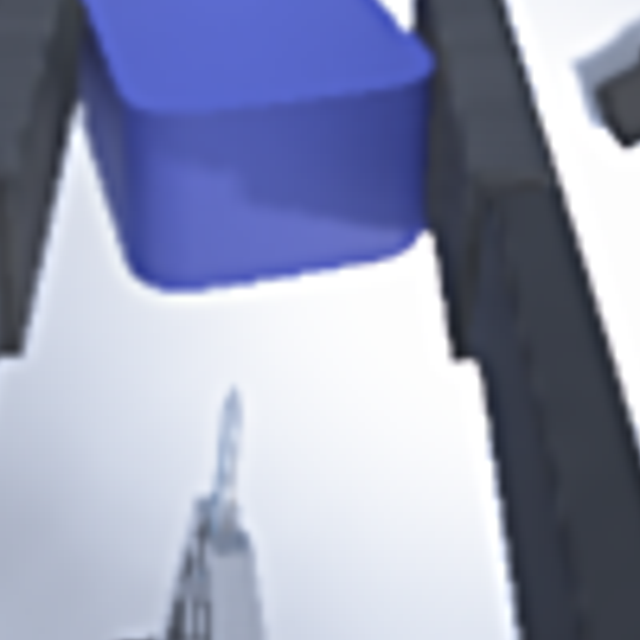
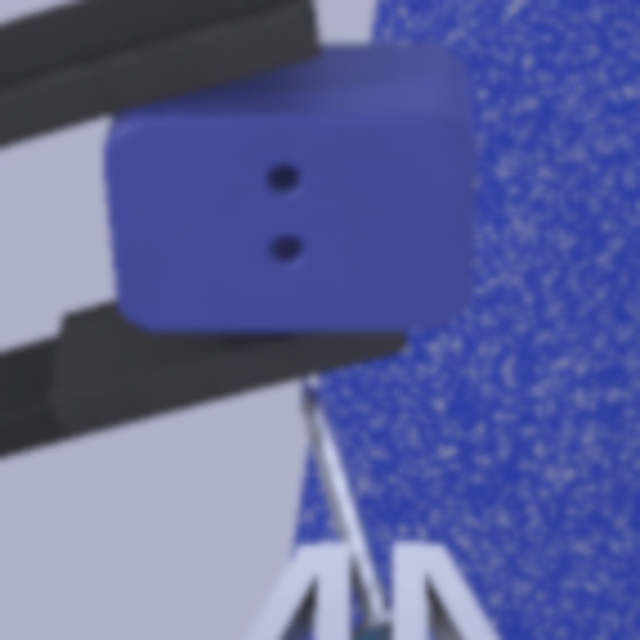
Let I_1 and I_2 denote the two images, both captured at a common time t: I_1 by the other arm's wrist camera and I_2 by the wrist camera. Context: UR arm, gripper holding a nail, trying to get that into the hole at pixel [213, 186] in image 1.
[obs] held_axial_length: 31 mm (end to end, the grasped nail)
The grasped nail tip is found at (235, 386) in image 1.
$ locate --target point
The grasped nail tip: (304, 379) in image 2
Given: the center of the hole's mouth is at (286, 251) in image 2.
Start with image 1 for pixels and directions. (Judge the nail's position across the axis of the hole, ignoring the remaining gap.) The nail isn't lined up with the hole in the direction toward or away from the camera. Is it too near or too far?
Too far
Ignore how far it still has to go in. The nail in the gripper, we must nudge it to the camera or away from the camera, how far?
To the camera, 2.9 mm.
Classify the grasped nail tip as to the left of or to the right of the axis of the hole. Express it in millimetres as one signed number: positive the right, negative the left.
2.0
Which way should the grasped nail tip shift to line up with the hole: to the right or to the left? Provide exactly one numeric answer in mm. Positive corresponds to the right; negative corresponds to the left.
-2.0
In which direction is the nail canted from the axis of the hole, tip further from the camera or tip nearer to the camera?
nearer
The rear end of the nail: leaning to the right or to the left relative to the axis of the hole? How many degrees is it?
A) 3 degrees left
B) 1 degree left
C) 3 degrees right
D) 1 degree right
A
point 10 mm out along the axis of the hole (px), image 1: (213, 283)
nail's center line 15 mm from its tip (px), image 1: (225, 481)
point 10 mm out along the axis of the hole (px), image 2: (282, 311)
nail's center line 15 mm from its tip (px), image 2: (340, 496)
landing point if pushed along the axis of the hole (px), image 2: (312, 228)
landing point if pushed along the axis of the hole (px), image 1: (236, 169)
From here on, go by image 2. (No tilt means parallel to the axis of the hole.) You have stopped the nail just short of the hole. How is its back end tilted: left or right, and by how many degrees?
Right, 12°
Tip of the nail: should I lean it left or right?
Right.
